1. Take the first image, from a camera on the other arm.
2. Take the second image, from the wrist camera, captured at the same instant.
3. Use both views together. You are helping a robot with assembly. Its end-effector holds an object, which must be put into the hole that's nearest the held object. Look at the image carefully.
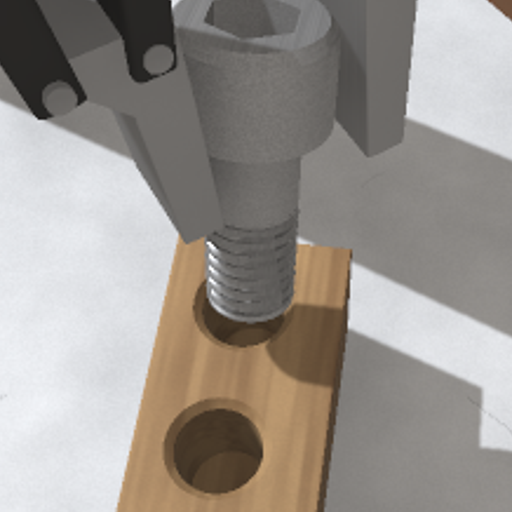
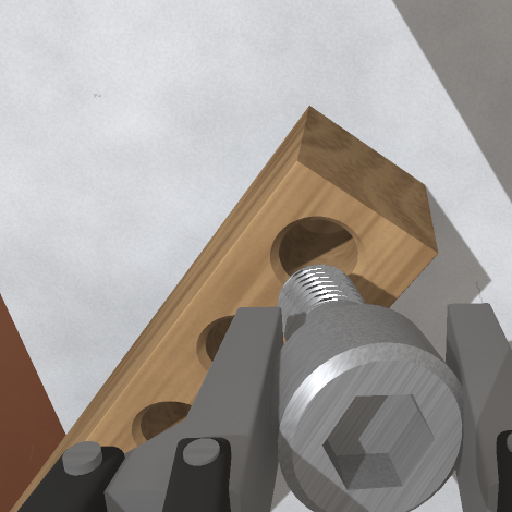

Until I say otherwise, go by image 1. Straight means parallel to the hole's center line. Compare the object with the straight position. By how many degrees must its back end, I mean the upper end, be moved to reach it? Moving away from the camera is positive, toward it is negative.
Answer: -18°
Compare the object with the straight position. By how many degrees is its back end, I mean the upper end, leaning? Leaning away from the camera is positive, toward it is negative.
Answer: +18°
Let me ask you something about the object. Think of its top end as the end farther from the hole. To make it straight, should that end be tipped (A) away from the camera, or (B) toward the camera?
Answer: B
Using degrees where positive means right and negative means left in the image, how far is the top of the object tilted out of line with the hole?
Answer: 7°
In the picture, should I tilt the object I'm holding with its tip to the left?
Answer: No
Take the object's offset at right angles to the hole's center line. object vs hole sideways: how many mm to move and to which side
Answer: 1.9 mm, left
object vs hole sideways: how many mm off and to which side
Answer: 1.9 mm, right
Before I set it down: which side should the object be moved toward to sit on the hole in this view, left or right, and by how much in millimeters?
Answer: Left, 1.9 millimeters
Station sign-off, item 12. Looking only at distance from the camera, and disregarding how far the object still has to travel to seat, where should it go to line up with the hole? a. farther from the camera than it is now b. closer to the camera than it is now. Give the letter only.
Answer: a
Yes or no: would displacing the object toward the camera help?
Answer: No
